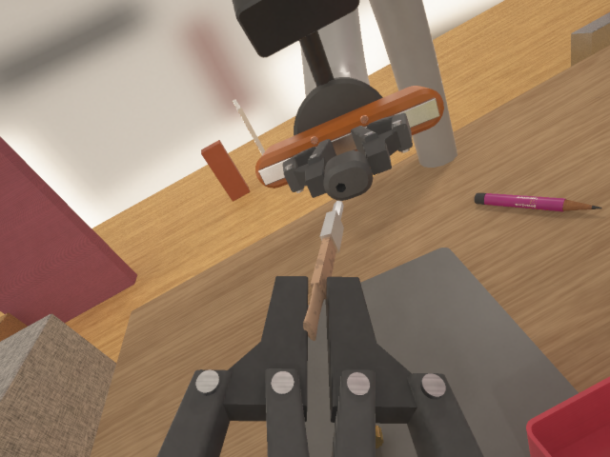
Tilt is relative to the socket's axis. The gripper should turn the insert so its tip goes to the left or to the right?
So the tip goes to the left.

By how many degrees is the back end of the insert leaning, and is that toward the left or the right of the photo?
7.0°, toward the left.

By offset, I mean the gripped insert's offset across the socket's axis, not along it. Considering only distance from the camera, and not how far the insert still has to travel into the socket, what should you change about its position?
Move it closer to the camera

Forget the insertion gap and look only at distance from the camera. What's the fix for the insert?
Move it toward the camera.

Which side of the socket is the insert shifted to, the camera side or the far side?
The far side, 3.3 mm.

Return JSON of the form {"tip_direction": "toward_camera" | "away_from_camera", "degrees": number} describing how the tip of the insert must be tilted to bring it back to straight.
{"tip_direction": "away_from_camera", "degrees": 5.4}

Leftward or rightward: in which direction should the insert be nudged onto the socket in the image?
Rightward
